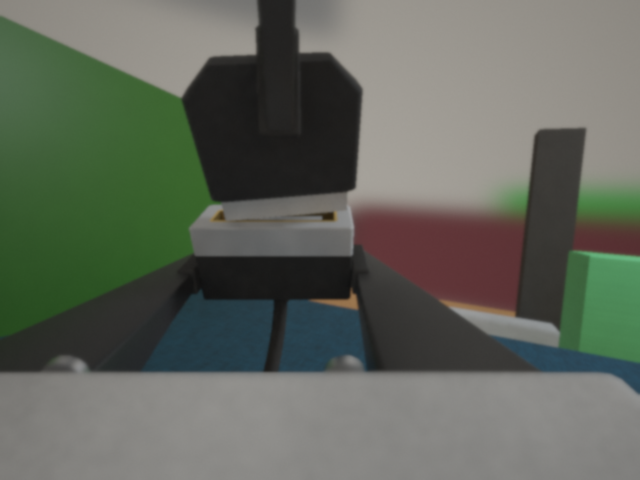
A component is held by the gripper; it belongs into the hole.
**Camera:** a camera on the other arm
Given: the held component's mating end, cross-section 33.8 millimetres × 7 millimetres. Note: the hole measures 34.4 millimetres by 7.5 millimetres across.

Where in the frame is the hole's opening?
(275, 215)

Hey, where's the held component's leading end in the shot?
(287, 208)

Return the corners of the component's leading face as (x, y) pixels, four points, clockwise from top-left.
(228, 206), (342, 196), (347, 211), (226, 221)

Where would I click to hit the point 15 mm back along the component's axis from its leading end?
(282, 162)

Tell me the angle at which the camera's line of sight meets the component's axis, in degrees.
53

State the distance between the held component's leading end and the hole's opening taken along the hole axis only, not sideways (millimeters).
2.1

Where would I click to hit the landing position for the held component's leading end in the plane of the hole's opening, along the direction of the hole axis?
(287, 215)

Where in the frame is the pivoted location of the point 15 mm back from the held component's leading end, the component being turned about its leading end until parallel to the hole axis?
(284, 156)

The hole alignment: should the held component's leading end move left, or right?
left

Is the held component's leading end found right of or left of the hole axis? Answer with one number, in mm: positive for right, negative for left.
3.5

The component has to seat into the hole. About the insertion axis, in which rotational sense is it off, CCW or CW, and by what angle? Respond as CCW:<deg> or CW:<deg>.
CCW:8

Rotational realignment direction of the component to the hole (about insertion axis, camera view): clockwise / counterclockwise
clockwise

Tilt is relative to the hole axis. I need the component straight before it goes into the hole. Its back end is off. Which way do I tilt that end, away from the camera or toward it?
Away from the camera.

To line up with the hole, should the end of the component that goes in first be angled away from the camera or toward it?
toward

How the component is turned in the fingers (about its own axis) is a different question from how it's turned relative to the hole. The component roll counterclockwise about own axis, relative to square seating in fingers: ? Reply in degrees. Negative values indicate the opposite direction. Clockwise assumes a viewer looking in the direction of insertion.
-1

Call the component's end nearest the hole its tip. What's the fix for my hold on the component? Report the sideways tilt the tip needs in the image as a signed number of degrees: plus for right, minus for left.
-3°

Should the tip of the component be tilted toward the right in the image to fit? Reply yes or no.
no
